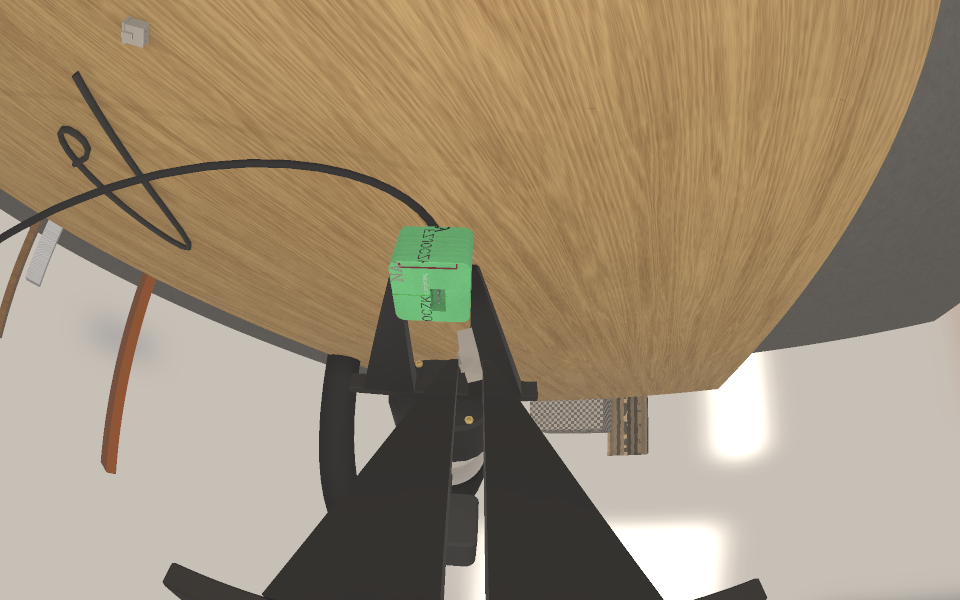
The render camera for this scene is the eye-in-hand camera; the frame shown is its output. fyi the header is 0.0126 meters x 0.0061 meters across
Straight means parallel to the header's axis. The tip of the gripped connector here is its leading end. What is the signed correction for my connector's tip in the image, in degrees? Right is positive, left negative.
7°
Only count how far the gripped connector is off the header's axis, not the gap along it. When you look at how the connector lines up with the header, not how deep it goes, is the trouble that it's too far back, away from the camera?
No
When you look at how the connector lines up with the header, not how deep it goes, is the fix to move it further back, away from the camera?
Yes
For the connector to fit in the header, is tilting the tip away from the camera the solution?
No
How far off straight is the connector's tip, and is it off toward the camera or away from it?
14°, away from the camera
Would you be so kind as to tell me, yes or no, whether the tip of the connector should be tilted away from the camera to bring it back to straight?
No
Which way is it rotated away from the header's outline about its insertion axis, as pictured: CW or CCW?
CCW
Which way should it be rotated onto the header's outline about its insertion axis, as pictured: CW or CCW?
CW
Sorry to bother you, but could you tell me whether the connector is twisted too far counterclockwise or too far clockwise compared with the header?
Counterclockwise
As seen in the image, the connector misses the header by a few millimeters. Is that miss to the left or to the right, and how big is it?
To the right, 13 mm
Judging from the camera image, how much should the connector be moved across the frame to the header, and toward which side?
13 mm toward the left
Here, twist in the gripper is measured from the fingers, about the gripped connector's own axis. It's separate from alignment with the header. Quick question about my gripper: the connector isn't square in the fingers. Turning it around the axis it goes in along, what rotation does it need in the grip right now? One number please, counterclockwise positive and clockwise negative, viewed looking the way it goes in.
-14°
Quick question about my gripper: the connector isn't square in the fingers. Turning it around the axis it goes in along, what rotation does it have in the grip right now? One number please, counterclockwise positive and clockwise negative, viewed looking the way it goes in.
14°
